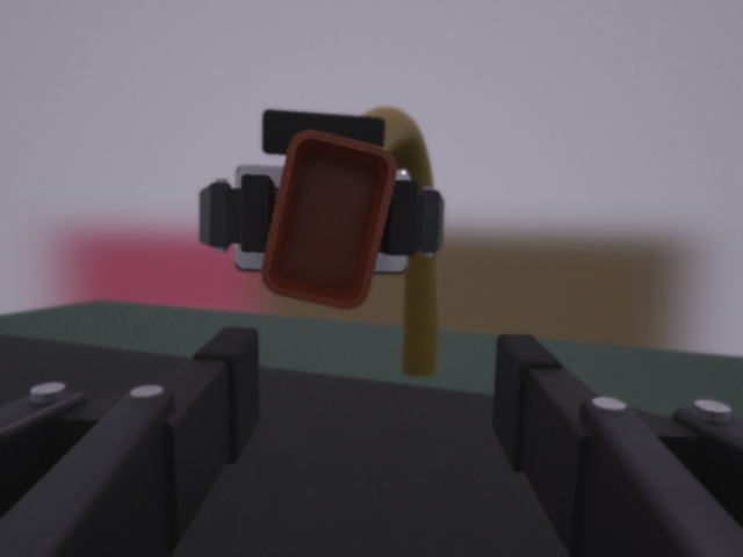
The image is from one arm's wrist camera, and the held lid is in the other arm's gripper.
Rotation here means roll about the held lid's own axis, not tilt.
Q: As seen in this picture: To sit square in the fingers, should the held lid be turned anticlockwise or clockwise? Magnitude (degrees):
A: anticlockwise, 12°
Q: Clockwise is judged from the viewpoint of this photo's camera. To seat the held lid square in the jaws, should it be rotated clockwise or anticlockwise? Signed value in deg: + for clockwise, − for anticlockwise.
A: -12
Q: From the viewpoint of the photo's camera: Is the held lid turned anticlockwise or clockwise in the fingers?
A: clockwise
